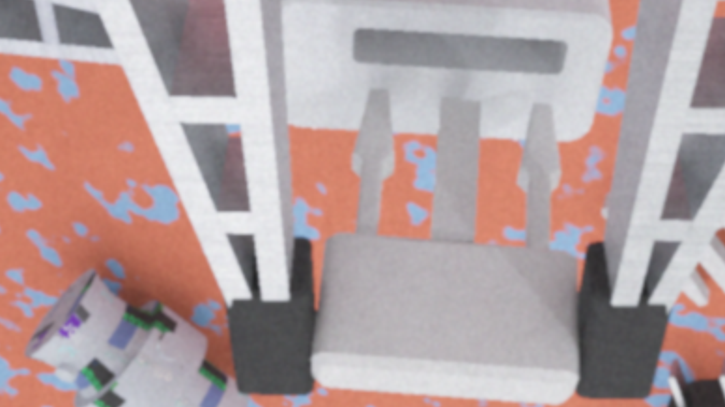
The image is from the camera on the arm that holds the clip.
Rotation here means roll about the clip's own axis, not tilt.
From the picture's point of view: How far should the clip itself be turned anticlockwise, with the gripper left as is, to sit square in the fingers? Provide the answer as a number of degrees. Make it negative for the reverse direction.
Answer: +2
